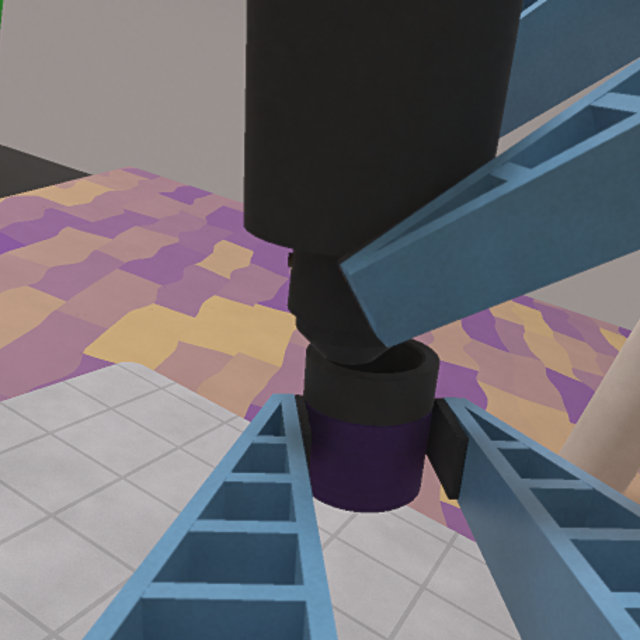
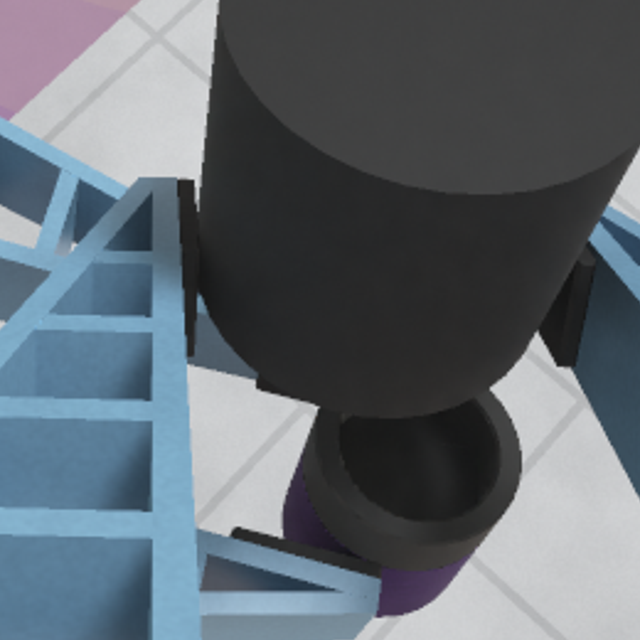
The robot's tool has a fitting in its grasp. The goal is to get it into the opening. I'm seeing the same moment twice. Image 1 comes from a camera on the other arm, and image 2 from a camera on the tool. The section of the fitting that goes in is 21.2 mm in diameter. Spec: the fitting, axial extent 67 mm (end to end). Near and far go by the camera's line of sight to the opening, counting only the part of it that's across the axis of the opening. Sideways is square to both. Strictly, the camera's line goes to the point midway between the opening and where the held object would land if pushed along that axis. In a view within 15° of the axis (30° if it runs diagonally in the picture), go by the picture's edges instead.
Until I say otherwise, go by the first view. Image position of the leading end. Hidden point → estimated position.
(348, 353)

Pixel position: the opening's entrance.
(372, 352)

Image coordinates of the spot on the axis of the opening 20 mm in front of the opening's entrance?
(382, 260)

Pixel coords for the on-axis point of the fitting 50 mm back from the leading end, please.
(374, 69)

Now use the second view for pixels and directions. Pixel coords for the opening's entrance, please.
(418, 443)

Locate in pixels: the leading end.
(337, 359)

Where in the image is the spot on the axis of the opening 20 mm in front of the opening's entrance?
(456, 376)

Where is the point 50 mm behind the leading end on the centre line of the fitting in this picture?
(409, 128)

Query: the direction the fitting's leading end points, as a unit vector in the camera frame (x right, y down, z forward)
[-0.02, 0.55, 0.83]

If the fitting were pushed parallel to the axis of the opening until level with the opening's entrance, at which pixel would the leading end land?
(331, 375)

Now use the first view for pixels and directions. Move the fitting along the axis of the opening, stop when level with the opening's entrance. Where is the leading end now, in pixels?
(346, 376)

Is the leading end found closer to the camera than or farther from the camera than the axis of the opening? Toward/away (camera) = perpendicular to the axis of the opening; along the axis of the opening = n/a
Closer

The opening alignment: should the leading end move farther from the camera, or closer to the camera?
Farther

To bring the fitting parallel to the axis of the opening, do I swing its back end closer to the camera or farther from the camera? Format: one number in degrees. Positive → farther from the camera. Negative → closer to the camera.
2

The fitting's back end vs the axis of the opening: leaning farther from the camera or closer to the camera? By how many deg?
Closer, 2°

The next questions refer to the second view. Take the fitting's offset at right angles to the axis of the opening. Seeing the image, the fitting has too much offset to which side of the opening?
The left
